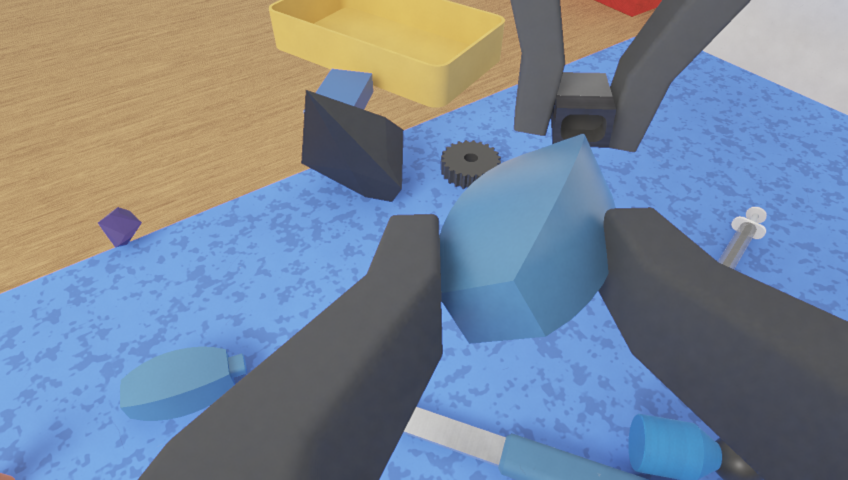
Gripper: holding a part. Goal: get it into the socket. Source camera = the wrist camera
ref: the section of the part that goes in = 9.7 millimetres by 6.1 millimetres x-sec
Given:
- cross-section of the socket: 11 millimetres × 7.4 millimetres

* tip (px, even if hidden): (569, 151)
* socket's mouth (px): (583, 128)
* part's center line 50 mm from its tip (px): (497, 299)
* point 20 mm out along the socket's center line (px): (589, 169)
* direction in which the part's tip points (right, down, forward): [0.42, -0.58, 0.70]
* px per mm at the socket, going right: 4.2
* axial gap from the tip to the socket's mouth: 17.3 mm
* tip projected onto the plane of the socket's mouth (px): (565, 118)
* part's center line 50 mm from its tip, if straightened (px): (586, 313)
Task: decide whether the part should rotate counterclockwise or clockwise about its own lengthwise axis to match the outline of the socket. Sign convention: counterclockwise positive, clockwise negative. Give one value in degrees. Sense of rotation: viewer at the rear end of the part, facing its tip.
-31
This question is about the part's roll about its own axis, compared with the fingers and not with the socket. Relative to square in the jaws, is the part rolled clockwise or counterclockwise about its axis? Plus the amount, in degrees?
counterclockwise, 31°
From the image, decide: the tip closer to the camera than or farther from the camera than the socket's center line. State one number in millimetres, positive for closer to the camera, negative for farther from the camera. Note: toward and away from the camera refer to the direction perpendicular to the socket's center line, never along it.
3.7
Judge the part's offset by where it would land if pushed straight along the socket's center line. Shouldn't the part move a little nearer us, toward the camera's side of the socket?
No
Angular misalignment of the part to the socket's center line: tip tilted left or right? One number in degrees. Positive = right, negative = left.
15
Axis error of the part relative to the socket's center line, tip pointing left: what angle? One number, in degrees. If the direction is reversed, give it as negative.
-15
